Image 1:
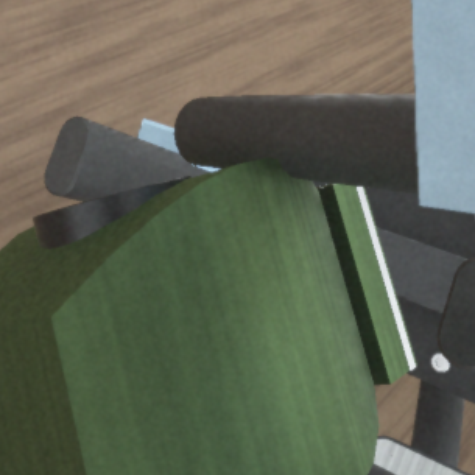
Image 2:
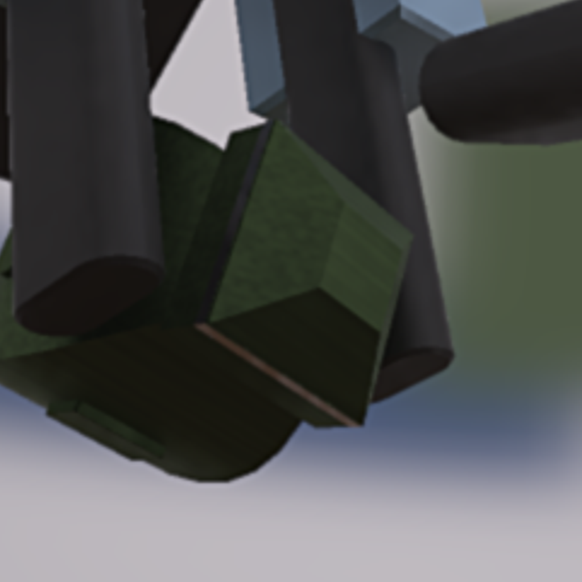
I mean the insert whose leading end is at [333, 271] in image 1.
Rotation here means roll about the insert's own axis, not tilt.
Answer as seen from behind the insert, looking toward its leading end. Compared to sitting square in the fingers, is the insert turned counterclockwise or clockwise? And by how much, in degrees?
counterclockwise, 15 degrees
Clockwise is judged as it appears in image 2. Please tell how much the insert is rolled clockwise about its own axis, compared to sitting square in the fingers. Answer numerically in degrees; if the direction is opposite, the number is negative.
15
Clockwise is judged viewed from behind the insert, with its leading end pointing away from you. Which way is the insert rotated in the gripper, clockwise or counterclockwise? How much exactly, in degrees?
counterclockwise, 15 degrees
